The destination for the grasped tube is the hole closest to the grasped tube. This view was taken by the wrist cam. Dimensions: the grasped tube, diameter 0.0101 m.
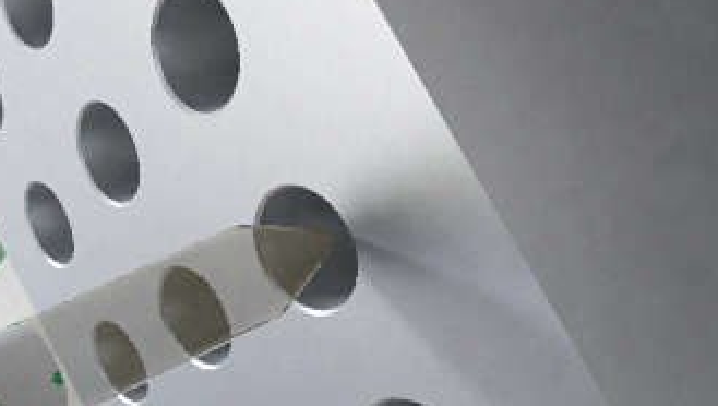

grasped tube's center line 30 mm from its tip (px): (72, 356)
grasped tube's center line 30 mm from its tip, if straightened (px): (70, 356)
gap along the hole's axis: 1 mm
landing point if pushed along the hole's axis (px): (333, 236)
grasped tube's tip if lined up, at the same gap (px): (293, 255)

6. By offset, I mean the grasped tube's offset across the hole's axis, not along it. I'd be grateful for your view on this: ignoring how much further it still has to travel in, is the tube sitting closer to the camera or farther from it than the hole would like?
closer

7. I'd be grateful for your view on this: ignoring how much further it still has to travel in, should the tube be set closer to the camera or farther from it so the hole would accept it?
farther
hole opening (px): (302, 251)
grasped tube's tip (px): (324, 240)
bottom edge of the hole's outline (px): (330, 310)
